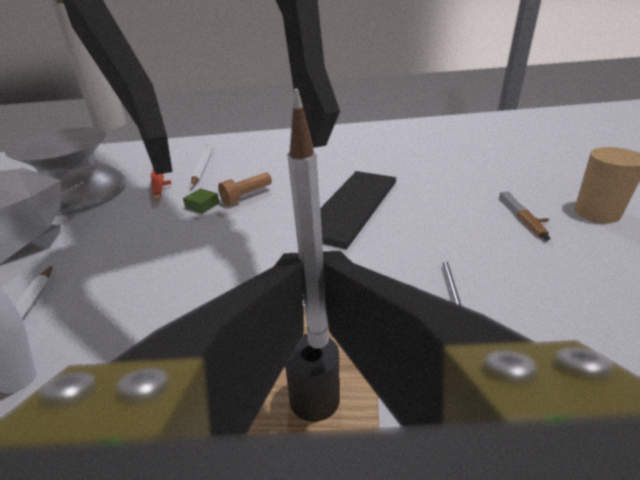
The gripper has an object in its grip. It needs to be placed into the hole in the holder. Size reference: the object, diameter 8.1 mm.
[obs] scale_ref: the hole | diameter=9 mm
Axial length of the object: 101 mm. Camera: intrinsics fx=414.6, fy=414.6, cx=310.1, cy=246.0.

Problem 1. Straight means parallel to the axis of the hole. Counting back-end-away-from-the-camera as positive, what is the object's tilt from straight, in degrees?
-6 degrees

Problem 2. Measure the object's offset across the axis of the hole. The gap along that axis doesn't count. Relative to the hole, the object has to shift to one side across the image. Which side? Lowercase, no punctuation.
left

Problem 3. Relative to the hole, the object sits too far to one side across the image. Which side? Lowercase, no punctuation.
right

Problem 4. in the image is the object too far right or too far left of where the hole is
too far right
